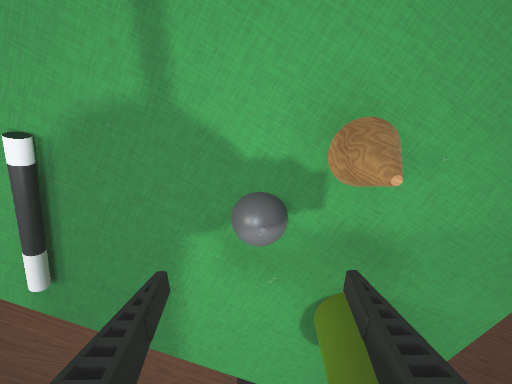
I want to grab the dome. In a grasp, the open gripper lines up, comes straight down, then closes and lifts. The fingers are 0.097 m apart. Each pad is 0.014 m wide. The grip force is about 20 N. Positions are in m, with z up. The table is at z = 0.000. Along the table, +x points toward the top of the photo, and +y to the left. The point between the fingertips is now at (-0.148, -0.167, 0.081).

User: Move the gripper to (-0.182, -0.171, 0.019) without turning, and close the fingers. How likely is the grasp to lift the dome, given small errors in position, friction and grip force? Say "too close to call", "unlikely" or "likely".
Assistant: unlikely
